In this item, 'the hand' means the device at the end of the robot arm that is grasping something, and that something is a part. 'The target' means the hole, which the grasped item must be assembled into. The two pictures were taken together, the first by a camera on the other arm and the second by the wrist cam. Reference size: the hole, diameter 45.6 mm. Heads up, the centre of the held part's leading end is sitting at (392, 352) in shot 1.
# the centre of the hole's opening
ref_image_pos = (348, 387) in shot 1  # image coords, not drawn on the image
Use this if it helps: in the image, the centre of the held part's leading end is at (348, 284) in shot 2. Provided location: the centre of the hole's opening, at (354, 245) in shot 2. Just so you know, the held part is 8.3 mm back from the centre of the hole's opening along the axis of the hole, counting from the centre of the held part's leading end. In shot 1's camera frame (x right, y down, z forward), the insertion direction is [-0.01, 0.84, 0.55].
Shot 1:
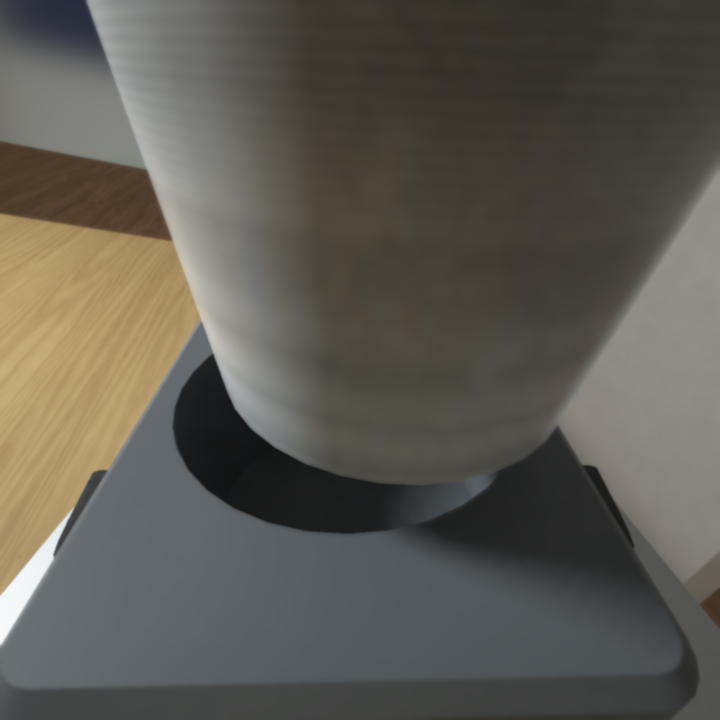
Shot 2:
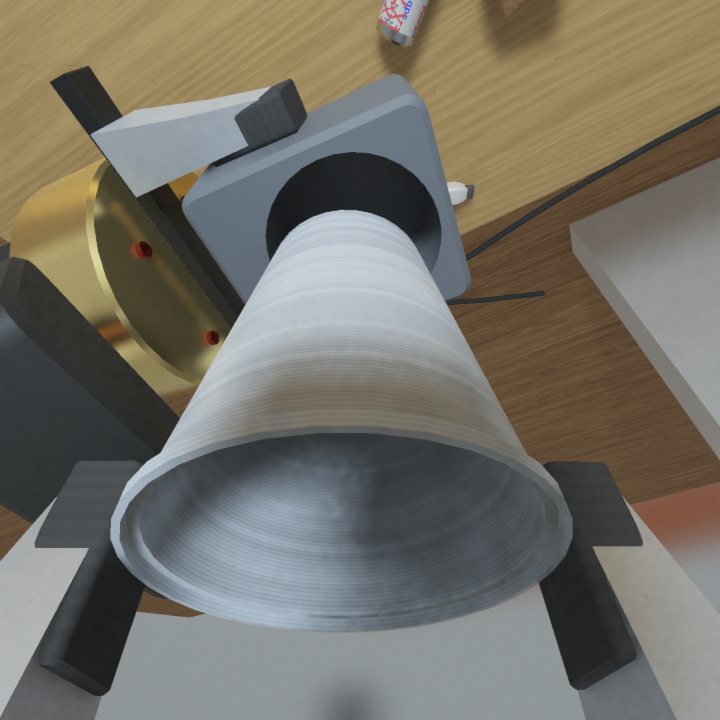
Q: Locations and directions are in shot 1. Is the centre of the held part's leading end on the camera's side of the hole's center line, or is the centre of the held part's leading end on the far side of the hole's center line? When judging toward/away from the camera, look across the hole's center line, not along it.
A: Camera's side
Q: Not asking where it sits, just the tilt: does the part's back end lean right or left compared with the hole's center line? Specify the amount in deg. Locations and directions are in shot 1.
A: 1° right
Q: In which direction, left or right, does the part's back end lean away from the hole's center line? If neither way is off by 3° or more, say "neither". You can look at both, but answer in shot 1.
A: neither
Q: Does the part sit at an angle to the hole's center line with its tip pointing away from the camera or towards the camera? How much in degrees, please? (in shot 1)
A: 2° away
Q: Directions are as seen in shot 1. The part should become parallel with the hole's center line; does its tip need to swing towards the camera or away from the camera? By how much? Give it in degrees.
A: 2° towards
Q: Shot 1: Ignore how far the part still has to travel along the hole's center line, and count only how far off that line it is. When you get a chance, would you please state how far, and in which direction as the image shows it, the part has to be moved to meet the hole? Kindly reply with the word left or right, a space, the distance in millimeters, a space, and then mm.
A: left 6 mm
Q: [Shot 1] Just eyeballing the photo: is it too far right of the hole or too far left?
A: It's too far right.
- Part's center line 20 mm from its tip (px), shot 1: (410, 175)
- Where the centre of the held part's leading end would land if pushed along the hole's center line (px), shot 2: (347, 268)
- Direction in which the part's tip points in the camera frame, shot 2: [-0.01, -0.67, 0.74]
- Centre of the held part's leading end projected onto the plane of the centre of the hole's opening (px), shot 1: (389, 406)
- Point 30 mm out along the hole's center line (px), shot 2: (358, 309)
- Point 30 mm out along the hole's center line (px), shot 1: (347, 147)
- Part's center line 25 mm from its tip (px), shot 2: (347, 347)
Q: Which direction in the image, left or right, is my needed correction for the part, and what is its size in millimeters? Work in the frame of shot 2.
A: Right, 2 mm
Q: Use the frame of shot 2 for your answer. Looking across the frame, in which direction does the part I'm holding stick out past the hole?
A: To the left.
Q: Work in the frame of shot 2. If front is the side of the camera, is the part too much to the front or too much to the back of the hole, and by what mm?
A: Too much to the back, 6 mm.
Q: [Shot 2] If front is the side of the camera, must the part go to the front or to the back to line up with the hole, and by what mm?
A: To the front, 6 mm.
